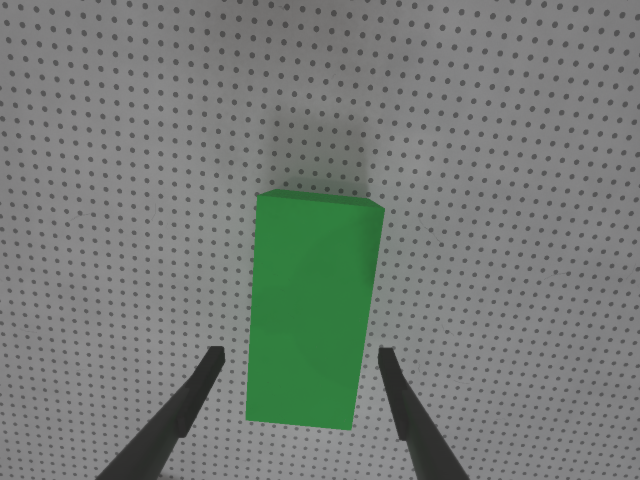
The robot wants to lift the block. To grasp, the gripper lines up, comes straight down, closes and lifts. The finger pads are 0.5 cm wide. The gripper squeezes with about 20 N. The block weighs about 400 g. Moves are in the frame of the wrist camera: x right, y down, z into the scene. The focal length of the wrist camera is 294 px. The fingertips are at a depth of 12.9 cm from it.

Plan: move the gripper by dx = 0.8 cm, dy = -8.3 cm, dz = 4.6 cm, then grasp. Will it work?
No
